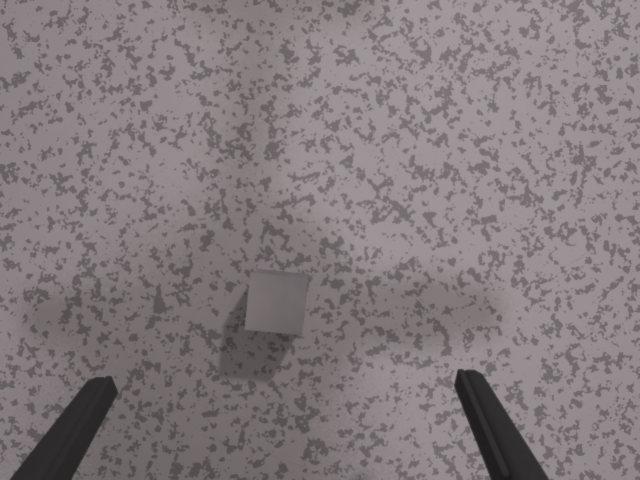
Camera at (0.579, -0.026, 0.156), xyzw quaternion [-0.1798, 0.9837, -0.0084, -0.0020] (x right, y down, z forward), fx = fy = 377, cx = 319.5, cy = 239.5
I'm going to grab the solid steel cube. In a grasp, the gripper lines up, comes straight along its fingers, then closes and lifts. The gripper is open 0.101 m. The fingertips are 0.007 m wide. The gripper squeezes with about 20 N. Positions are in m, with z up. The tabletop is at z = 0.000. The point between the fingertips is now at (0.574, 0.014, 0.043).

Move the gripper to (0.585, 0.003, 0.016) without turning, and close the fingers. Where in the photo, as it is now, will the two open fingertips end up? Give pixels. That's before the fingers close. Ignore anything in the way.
(136, 317) and (408, 311)

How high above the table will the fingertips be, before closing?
0.016 m

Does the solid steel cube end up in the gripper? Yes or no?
Yes

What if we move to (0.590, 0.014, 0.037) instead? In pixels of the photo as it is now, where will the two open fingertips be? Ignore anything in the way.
(78, 358) and (400, 351)
